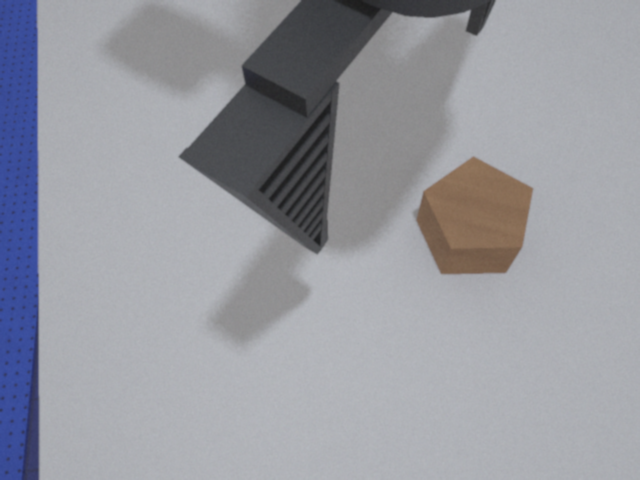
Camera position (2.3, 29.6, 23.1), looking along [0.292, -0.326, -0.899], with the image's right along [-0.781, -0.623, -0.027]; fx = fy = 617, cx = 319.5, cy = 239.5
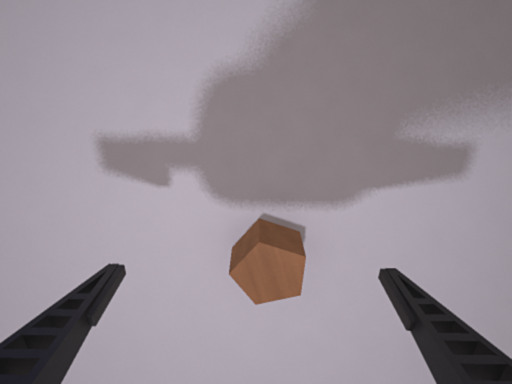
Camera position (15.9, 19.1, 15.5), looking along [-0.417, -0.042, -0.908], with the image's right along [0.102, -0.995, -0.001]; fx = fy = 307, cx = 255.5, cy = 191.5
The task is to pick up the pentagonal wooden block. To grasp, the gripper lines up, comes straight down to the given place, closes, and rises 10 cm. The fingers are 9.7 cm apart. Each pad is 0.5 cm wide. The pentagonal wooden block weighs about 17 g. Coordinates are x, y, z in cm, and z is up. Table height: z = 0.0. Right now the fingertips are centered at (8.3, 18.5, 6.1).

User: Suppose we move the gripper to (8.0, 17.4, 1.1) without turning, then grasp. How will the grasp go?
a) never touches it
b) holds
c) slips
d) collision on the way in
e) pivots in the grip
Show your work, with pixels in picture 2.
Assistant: Open fingertips: (181, 214) and (363, 217)
Their height above the table: 1.1 cm
Way in: clear.
Between the pads: nothing. They close 0.6 cm to the side of it.
Answer: a

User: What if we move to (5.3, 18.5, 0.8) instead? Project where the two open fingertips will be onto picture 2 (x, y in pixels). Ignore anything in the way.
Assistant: (164, 251) and (332, 253)

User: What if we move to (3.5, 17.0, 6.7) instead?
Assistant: (163, 370) and (388, 373)

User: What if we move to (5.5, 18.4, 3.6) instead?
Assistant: (149, 282) and (346, 285)

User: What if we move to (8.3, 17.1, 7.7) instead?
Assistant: (149, 304) and (437, 308)

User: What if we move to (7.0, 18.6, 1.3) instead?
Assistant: (158, 230) and (337, 233)

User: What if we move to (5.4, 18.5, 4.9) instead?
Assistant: (140, 301) and (352, 304)

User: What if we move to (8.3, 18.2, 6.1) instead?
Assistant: (132, 269) and (385, 273)

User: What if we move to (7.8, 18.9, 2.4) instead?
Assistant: (146, 227) and (341, 230)
